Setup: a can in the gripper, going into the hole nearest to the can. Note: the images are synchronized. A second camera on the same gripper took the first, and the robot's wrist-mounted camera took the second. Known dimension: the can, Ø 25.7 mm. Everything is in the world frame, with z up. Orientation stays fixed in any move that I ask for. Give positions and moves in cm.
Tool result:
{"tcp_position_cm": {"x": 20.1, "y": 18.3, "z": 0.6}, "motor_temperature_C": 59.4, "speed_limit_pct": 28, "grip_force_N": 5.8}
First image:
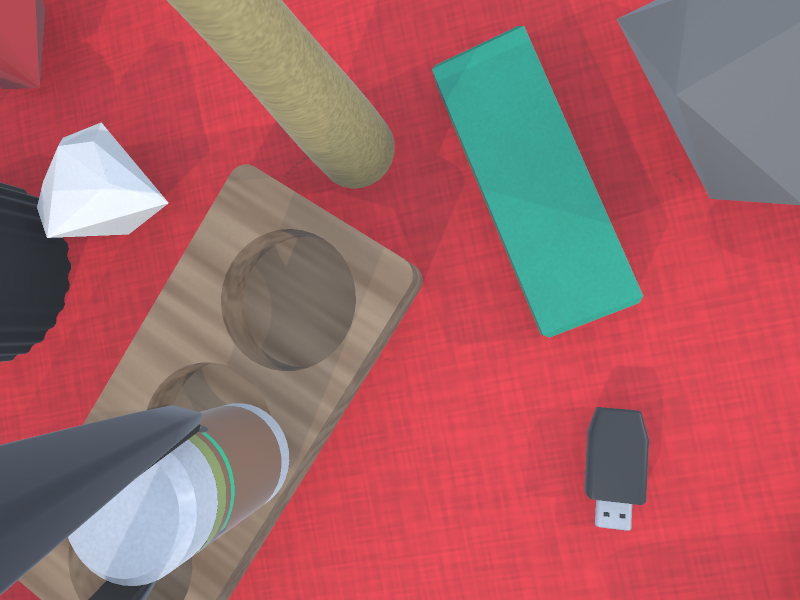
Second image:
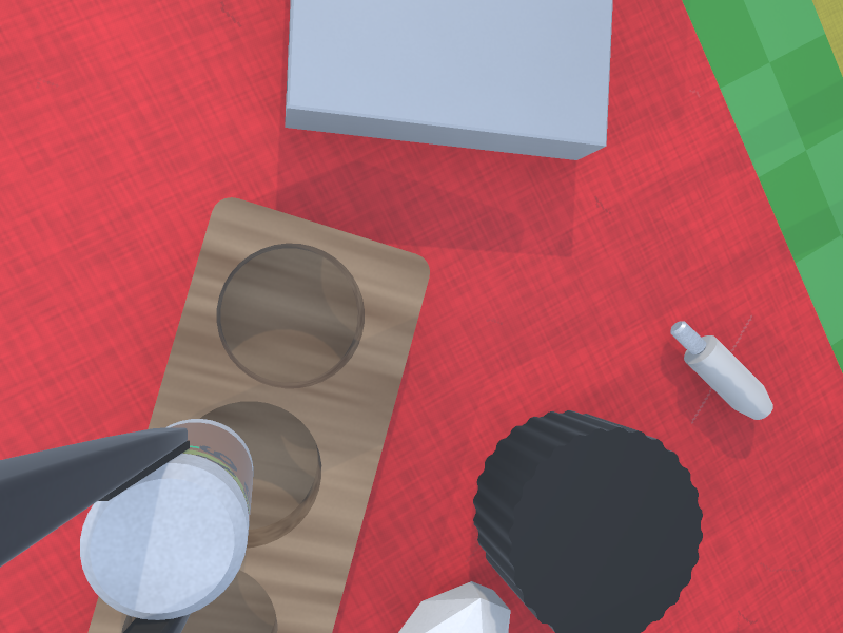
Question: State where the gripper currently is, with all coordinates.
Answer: {"x": 20.1, "y": 18.3, "z": 0.6}

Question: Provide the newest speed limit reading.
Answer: 28%

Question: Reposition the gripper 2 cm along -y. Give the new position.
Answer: {"x": 20.1, "y": 16.3, "z": 0.6}
